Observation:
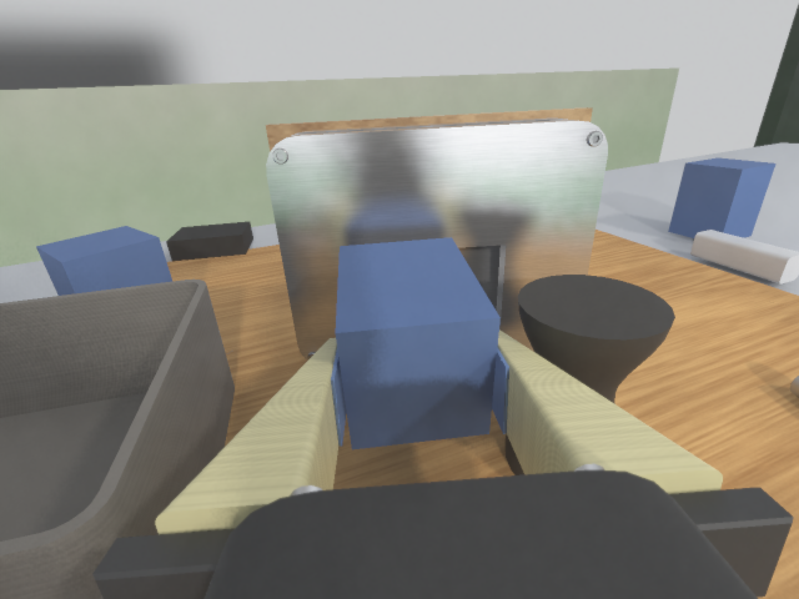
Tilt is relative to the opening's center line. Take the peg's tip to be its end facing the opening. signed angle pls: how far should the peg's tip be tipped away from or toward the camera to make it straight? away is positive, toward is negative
+4°

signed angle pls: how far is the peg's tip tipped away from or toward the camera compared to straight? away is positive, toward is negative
-4°

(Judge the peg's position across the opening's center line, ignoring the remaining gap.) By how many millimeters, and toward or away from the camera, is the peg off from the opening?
11.1 mm toward the camera.

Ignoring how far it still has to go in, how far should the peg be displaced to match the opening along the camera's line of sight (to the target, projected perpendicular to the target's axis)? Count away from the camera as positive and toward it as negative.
+11.1 mm

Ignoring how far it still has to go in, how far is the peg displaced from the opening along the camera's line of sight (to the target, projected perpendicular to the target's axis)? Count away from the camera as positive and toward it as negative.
-11.1 mm

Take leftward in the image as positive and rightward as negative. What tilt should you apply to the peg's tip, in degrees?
-2°

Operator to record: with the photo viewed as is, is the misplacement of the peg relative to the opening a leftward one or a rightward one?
Leftward

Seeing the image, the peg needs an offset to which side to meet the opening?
The right

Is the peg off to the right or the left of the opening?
It's off to the left.
